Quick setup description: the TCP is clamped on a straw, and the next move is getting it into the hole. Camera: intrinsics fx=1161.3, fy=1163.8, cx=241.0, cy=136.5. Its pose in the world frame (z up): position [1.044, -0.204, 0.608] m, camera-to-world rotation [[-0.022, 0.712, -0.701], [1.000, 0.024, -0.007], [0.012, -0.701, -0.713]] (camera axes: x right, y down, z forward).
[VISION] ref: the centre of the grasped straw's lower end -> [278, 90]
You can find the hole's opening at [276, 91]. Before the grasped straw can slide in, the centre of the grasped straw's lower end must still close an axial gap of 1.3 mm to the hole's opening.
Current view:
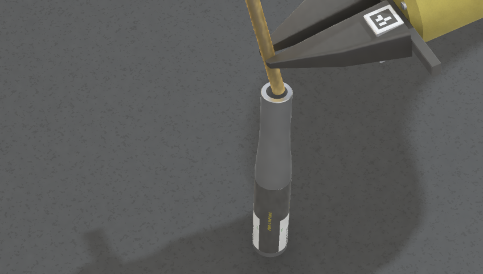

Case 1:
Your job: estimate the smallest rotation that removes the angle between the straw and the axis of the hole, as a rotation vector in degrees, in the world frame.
[-13, -5, 0]

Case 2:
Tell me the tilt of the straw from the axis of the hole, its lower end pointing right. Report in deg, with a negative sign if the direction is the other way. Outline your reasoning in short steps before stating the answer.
Lower end at [278, 90]
50 mm back along its center line: [261, 30]
If it were straight, that would be at [281, 24]
The difference has a component of 20.0 px left
At about 1.8 px/mm, that's 20.0 / 1.8 = 11.1 mm
Its top leans asin(11.1 / 50) = 13° that way, so its lower end points right
Answer: 13

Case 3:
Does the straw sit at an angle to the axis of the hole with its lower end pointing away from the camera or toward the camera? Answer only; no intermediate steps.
Away

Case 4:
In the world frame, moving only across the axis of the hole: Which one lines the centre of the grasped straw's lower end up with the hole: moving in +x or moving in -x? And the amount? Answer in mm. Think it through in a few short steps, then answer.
Move right ≈ -1.0 mm, along [0.03, 1.00, 0.00]
Move away from the camera ≈ 0.1 mm, along [-1.00, 0.03, 0.00]
x: -1.0 × 0.03 + 0.1 × -1.0 = -0.1 mm
Answer: -x, 0.1 mm

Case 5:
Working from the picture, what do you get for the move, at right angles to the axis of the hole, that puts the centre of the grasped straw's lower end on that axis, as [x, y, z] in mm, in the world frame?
[-0.1, -1.0, 0.0]

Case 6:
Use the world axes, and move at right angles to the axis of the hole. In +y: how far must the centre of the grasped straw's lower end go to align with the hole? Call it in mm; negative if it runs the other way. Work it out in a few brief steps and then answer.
Move right ≈ -1.0 mm, along [0.03, 1.00, 0.00]
Move away from the camera ≈ 0.1 mm, along [-1.00, 0.03, 0.00]
y: -1.0 × 1.0 + 0.1 × 0.03 = -1.0 mm
Answer: -1.0
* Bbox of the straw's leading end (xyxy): [272, 85, 284, 94]
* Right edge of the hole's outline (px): [287, 91]
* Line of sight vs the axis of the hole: 47°
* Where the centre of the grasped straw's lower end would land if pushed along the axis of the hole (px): [278, 91]
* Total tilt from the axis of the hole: 14°
